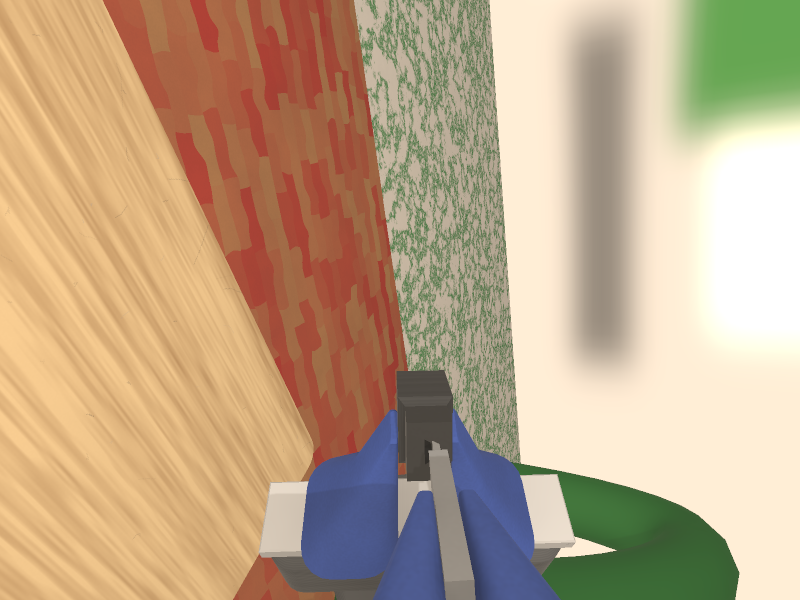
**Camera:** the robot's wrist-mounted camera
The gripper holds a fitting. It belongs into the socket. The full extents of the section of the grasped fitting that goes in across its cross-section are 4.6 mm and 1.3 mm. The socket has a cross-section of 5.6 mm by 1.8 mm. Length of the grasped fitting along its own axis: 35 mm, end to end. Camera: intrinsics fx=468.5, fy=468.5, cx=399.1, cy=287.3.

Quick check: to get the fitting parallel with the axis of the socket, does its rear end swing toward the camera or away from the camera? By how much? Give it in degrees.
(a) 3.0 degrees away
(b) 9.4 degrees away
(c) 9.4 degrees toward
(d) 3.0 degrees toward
a
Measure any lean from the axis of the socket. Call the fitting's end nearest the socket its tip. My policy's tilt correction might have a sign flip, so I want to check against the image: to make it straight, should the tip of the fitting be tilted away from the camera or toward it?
The tip should be tilted toward the camera.
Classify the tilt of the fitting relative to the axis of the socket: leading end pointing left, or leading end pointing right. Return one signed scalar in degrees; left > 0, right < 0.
-1.2
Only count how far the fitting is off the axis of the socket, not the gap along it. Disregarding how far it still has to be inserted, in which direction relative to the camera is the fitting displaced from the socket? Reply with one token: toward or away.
toward
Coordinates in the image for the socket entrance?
[429, 452]
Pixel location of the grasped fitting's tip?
[436, 452]
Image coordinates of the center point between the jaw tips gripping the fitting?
[445, 511]
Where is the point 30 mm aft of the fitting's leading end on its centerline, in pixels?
[456, 581]
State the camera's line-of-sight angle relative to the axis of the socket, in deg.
30.5 degrees
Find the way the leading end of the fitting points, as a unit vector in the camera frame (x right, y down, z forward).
[0.00, -0.14, 0.99]
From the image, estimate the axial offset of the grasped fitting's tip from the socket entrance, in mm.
11.8 mm
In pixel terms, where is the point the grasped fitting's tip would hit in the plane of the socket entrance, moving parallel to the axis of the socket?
[430, 421]
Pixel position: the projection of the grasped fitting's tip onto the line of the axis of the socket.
[435, 486]
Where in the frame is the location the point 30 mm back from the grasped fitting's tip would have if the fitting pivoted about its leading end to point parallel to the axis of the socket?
[463, 592]
